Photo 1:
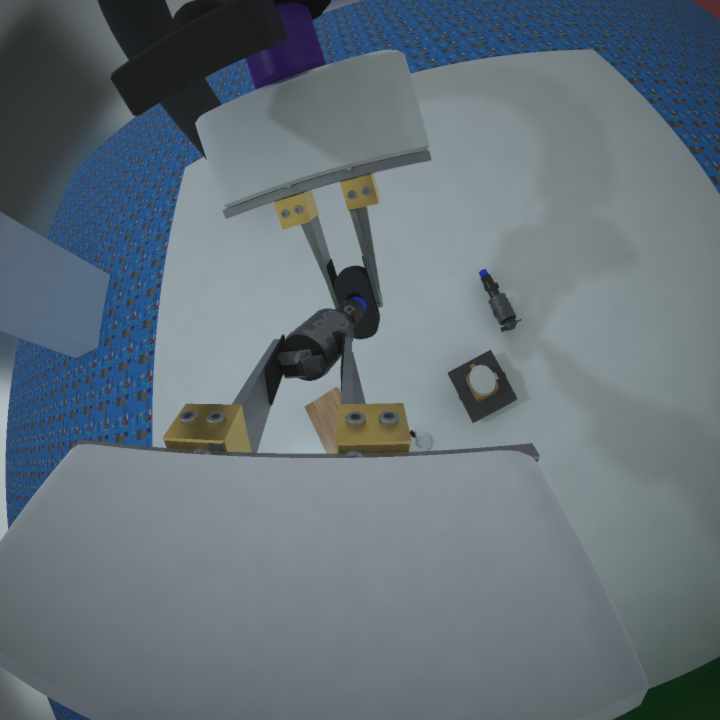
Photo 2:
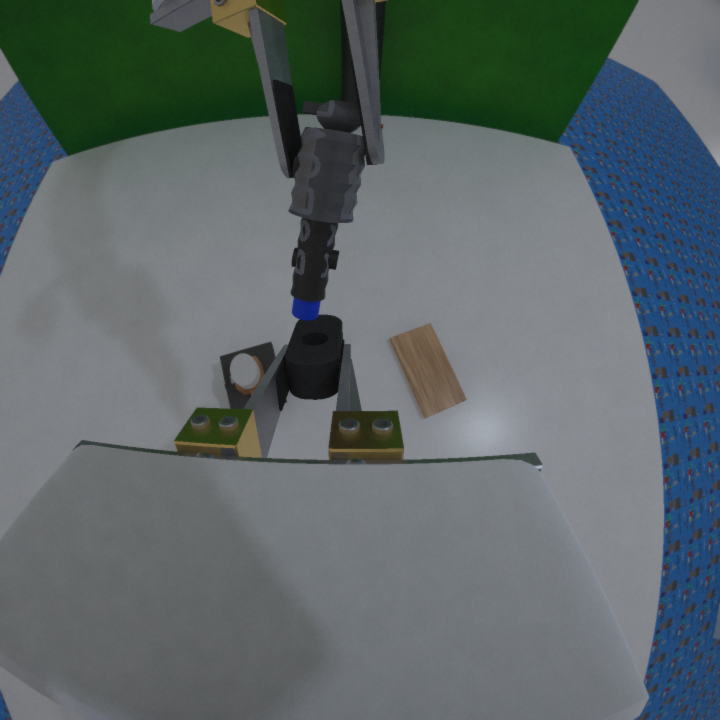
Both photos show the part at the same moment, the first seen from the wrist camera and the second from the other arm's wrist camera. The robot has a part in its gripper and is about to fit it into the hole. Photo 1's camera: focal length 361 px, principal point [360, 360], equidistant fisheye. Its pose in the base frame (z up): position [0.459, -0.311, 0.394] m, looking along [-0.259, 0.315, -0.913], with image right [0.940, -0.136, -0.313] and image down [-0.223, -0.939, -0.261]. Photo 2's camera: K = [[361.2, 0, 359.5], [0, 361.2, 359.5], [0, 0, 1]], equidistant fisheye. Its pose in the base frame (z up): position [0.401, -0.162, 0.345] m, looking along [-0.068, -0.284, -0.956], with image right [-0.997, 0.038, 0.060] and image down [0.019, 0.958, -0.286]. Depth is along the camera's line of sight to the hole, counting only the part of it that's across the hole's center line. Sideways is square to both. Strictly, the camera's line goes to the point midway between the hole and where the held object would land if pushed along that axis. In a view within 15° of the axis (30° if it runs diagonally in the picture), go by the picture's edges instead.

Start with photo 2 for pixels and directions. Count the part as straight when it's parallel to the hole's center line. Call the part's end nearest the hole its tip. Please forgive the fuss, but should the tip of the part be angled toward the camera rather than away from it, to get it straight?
Yes

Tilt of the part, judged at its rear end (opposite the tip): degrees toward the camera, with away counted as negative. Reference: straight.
3.3°

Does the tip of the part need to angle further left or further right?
Further right

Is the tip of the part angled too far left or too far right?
Too far left
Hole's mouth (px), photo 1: [355, 301]
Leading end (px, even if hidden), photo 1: [357, 305]
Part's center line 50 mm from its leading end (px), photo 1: [321, 340]
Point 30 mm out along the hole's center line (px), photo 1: [347, 318]
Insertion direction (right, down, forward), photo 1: [0.12, -0.44, 0.89]
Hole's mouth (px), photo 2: [314, 338]
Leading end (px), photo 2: [304, 314]
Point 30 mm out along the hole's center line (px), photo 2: [310, 265]
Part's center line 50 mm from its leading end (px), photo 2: [326, 183]
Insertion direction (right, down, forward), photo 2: [0.00, 0.86, 0.51]
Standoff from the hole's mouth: 10.7 mm
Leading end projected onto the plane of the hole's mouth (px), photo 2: [306, 339]
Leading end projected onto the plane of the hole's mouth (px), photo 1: [360, 299]
